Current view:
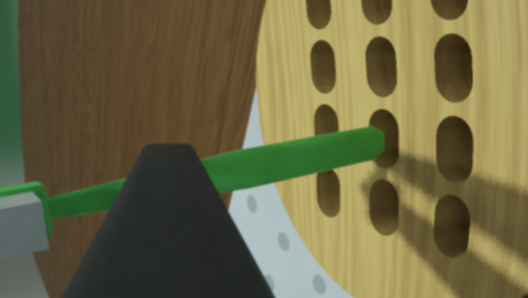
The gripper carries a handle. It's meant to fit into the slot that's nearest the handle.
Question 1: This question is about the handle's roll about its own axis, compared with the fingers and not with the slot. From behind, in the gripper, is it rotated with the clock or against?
against
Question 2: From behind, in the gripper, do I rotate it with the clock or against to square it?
with
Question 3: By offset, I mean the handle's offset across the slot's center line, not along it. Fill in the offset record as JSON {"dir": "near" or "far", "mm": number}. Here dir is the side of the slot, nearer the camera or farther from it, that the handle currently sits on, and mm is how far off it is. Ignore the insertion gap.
{"dir": "near", "mm": 1.8}
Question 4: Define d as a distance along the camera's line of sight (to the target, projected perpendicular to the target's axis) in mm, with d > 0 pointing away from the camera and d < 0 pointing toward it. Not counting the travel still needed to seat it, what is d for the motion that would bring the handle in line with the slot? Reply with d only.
1.8
